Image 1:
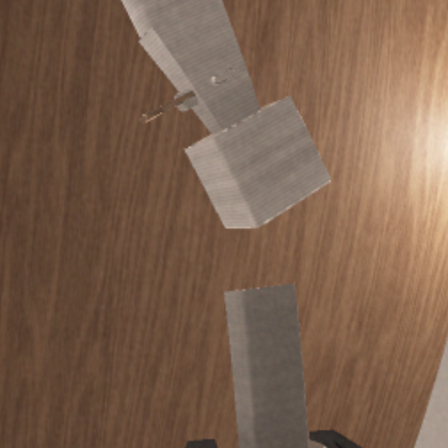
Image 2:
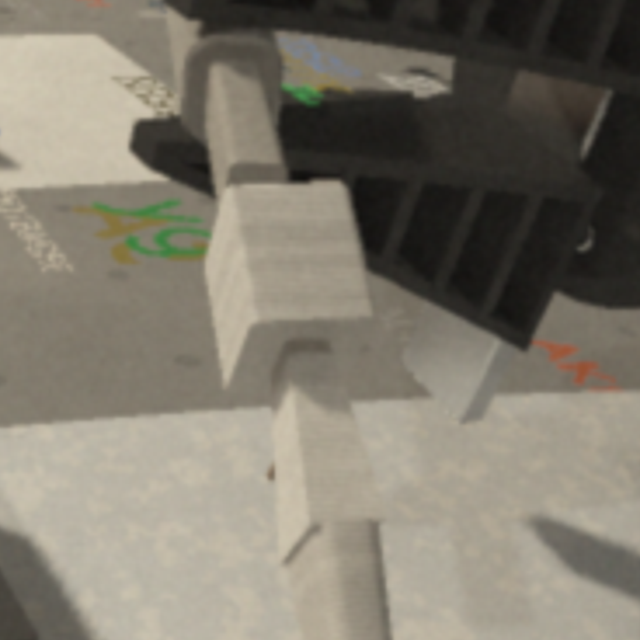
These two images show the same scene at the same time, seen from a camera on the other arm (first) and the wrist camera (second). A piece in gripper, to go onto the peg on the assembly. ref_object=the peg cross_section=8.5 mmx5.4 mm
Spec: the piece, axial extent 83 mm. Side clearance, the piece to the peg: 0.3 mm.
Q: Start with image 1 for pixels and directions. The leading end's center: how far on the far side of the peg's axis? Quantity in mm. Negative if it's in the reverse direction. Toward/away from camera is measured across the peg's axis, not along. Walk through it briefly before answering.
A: Image 1: leading end at (278, 205), peg at (259, 287)
Image 2: leading end at (272, 225), peg at (254, 201)
Let g be the gap along the axis, d the offset away from image 1's camera, and s the offset to the right in image 1
s ≈ 3.8 mm
In image 1 it looks 10.4 mm out along the axis: 1.0 g + 0.01 d = 10.4
In image 2 it looks 1.1 mm across the axis (right is positive): -0.74 d + 0.68 s = 1.1
Solving: g = 10.4 mm, d = 2.0 mm
Final answer: 2.0
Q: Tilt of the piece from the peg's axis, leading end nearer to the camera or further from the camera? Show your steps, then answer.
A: If it were straight, the piece would be seen about 97° from end-on
It's seen about 79° from end-on
Its rear end leans 97 - 79 = 18° nearer to the camera, so its leading end points further from the camera
Final answer: Further
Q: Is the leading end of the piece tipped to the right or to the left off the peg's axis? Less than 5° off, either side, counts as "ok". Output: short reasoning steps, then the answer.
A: Leading end at (278, 205)
20 mm back along its center line: (208, 69)
If it were straight, that would be at (254, 63)
The difference has a component of 45.8 px to the left
At about 7.38 px/mm, that's 45.8 / 7.38 = 6.2 mm
Its rear end leans asin(6.2 / 20) = 18° that way, so its leading end points to the right
Final answer: Right
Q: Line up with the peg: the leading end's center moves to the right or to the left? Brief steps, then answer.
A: Leading end at (278, 205), peg at (259, 287)
Gap along the axis ≈ 10.4 mm
Pushed straight on, it lands at (288, 284)
Its miss has a component of 29.1 px to the right
Scale that way ≈ 7.58 px/mm
Offset = 29.1 / 7.58 = 3.8 mm
Final answer: Left
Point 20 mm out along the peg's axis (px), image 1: (238, 136)
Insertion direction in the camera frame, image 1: [0.11, 0.99, -0.06]
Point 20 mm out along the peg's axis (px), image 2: (279, 337)
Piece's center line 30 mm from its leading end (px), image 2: (335, 574)
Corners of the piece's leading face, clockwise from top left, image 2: (224, 183), (348, 180), (313, 262), (202, 266)
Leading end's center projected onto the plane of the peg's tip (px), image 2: (258, 162)
